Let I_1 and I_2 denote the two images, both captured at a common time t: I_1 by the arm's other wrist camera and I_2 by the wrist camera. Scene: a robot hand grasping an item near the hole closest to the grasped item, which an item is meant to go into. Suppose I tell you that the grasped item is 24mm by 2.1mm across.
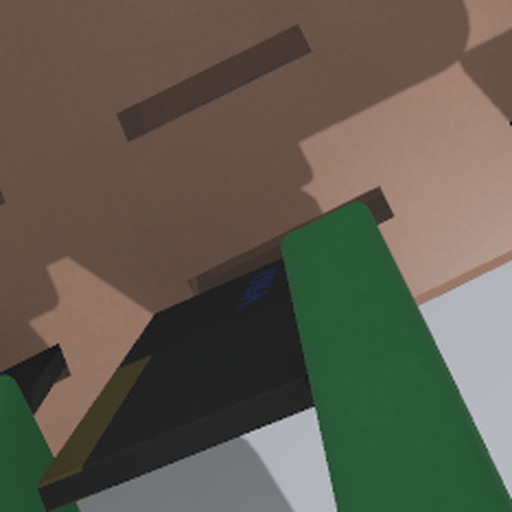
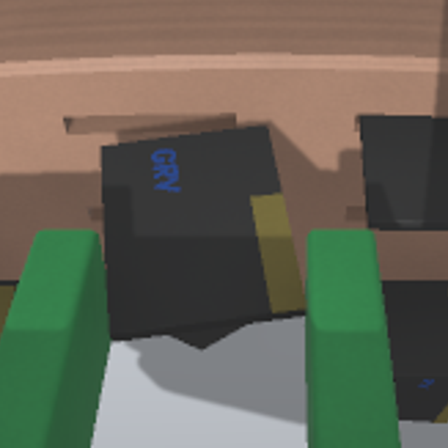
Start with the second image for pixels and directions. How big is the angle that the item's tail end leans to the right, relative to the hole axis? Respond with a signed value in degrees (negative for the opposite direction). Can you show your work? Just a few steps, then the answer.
Leading end at x=184, y=138
30 mm back along its center line: x=207, y=312
If it were straight, that would be at x=167, y=316
The difference has a component of 39.0 px to the right
At about 8.19 px/mm, that's 39.0 / 8.19 = 4.8 mm
Its tail end leans asin(4.8 / 30) = 9° that way, so its leading end points to the left
Answer: +9

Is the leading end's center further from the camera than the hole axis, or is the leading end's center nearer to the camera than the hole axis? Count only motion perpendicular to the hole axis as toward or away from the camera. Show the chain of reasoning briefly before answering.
The second image: leading end at x=184, y=138, hole at x=149, y=123
The first image: leading end at x=249, y=282, hole at x=290, y=248
Let g be the gap along the axis, d the offset away from the second image's camera, and s the offset to the right in the second image
s ≈ 5.3 mm
In the second image it looks 1.5 mm out along the axis: 0.71 g + 0.7 d - 0.02 s = 1.5
In the first image it looks 3.6 mm out along the axis: 0.24 g - 0.94 d + 0.25 s = 3.6
Solving: g = 3.7 mm, d = -1.5 mm
Answer: Nearer

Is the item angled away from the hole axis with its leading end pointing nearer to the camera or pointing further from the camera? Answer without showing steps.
Further

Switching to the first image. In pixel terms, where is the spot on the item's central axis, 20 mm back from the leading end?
x=208, y=369

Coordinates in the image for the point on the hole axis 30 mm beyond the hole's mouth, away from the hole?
x=292, y=347

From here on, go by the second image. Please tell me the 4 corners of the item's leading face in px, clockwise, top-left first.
x=100, y=145, x=267, y=123, x=267, y=133, x=102, y=155

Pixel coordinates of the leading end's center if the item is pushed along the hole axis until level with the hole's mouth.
x=186, y=120

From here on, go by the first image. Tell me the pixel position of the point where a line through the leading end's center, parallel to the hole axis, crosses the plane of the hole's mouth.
x=250, y=272

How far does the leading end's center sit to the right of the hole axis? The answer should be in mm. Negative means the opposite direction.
-4.8
